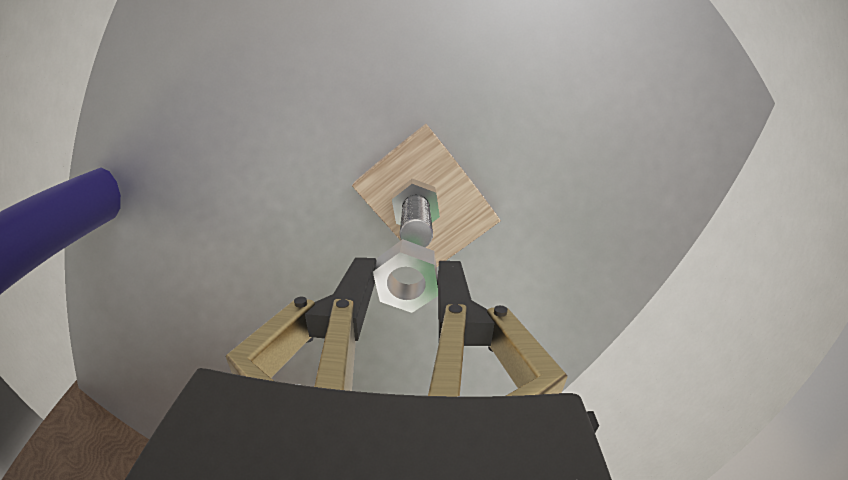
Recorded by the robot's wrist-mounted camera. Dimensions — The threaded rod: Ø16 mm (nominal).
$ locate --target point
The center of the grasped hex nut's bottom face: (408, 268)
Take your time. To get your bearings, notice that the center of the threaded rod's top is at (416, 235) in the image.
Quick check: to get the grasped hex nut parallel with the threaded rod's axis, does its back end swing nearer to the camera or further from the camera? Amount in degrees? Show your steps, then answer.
Leading end at (408, 268)
10 mm back along its center line: (406, 279)
If it were straight, that would be at (408, 279)
The difference has a component of 0.1 px further from the camera
At about 2.04 px/mm, that's 0.1 / 2.04 = 0.0 mm
Its back end leans asin(0.0 / 10) = 0° that way
Answer: 0°
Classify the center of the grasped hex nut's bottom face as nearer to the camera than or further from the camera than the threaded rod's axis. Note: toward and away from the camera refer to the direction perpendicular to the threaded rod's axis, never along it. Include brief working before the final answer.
Leading end at (408, 268), threaded rod at (416, 235)
Gap along the axis ≈ 10.0 mm
Pushed straight on, it lands at (408, 259)
Its miss has a component of 23.7 px further from the camera
Scale that way ≈ 1.94 px/mm
Offset = 23.7 / 1.94 = 12.2 mm
Answer: further
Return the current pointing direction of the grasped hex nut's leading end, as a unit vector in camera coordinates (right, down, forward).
[0.03, -0.39, 0.92]
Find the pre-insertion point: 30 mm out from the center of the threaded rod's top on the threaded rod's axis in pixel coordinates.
(416, 264)
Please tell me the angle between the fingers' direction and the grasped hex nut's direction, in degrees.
0°
